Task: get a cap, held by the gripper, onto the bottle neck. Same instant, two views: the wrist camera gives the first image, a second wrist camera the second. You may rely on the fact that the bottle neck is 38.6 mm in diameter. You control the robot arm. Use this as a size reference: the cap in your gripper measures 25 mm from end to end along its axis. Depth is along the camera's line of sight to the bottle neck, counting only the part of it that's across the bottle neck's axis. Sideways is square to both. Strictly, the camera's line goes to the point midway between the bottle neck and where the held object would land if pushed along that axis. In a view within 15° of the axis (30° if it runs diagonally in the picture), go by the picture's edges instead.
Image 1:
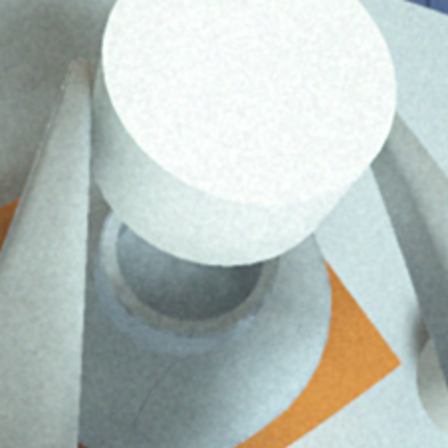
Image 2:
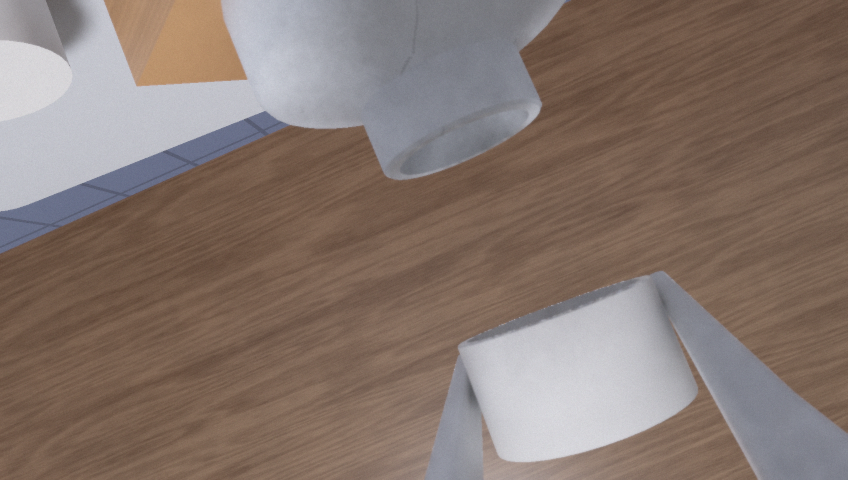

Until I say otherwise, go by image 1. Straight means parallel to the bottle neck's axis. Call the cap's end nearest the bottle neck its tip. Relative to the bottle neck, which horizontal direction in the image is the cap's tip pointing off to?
Left
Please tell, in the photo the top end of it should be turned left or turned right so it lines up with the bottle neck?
left
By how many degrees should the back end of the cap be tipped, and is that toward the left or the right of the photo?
2.5°, toward the left.
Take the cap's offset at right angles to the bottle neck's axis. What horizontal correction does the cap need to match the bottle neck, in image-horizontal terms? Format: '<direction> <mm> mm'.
right 3.3 mm
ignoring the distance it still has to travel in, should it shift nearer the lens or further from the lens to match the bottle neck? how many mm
nearer the lens, 1.7 mm
